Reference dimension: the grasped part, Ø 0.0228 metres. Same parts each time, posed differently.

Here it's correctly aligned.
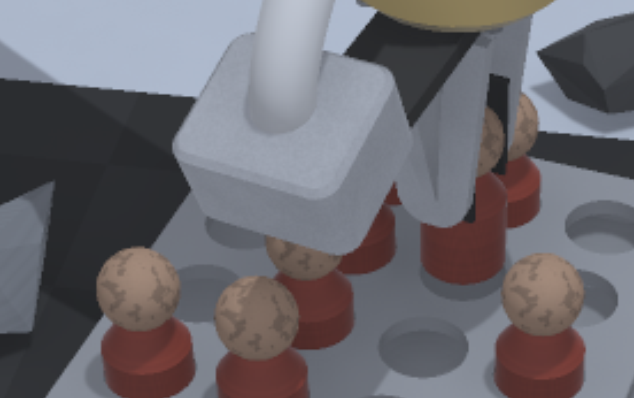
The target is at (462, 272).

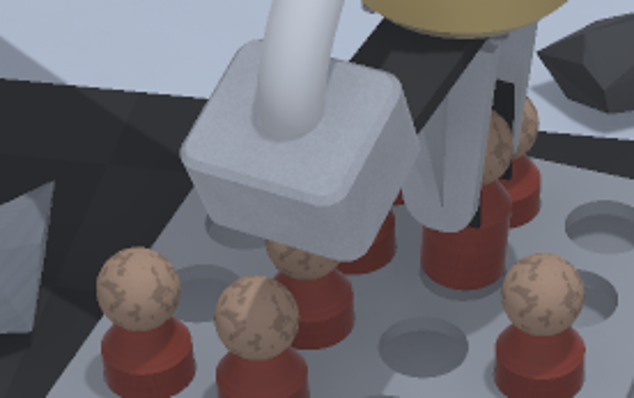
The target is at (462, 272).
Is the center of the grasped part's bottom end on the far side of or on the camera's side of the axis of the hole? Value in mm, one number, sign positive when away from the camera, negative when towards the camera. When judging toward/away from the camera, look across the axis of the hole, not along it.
0

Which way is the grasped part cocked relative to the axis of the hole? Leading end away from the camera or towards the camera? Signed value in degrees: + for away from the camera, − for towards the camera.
0.3

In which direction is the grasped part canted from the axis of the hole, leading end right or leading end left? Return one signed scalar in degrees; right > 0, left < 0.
-3.8

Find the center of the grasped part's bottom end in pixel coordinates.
(462, 263)

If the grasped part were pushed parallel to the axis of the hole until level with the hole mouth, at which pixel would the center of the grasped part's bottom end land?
(462, 272)

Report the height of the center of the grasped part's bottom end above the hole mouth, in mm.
3

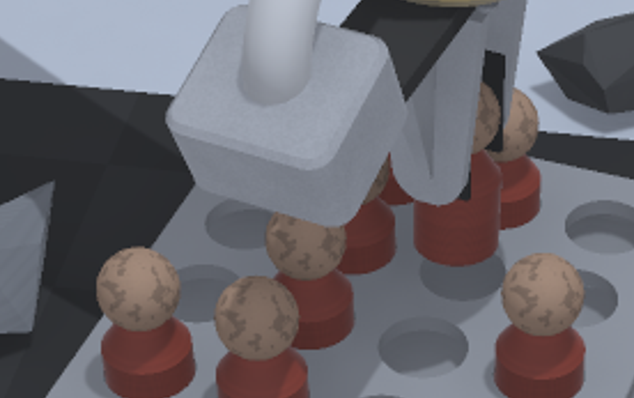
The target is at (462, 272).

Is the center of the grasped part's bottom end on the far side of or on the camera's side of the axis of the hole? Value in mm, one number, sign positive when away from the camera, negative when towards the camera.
1

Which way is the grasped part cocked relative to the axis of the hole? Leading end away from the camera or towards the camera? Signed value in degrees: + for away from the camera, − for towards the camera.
-4.1

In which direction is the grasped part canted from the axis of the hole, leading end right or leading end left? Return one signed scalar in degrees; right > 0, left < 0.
-1.2

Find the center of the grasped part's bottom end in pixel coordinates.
(455, 242)

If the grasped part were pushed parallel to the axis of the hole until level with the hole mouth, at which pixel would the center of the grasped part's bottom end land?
(455, 270)

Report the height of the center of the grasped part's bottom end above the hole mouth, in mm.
10

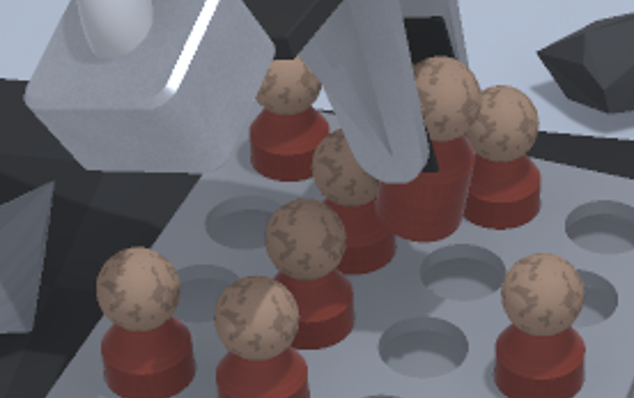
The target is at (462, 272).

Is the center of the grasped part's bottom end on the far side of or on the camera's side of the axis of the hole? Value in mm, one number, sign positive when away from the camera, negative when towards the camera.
-4

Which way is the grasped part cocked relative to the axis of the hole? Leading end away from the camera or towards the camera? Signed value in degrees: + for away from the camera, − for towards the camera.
6.7

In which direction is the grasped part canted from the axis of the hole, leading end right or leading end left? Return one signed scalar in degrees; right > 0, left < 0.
-8.0

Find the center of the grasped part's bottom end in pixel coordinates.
(418, 211)

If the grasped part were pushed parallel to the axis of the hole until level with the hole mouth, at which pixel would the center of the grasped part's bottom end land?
(419, 280)

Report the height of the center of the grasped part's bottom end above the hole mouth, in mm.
24
